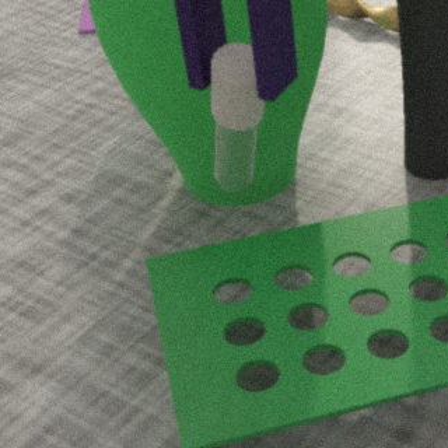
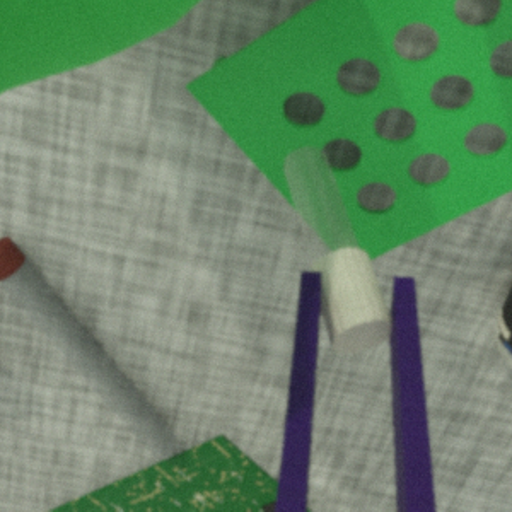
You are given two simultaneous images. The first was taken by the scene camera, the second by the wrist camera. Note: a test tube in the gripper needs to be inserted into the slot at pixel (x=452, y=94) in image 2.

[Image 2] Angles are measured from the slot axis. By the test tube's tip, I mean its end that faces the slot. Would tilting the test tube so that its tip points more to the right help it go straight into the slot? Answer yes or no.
yes

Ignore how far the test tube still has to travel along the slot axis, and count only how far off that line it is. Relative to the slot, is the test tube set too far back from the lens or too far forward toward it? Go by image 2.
Too far forward toward the lens, 3.7 mm.

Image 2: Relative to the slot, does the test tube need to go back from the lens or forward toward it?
Back from the lens, 3.7 mm.

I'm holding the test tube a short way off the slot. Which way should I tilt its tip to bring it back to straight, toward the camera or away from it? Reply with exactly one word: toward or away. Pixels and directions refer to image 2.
away

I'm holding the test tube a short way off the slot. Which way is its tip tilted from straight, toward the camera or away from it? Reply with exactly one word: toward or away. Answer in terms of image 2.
toward

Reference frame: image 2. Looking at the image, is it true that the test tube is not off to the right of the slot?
Yes

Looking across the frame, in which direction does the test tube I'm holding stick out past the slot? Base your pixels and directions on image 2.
To the left.

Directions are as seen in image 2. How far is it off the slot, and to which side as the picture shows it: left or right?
31.7 mm to the left
